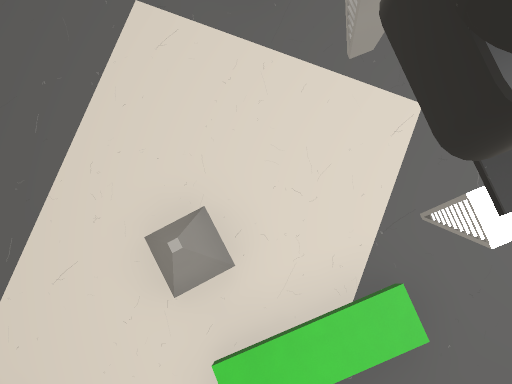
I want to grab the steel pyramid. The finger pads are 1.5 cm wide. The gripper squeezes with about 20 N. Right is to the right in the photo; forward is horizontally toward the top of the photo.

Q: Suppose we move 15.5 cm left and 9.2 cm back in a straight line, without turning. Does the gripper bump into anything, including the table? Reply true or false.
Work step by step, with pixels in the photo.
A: Path of the gripper's tip: [395, 129] to [113, 297]
Height above the table: 10.2 cm to 10.2 cm
Nothing is in the way.
Answer: false
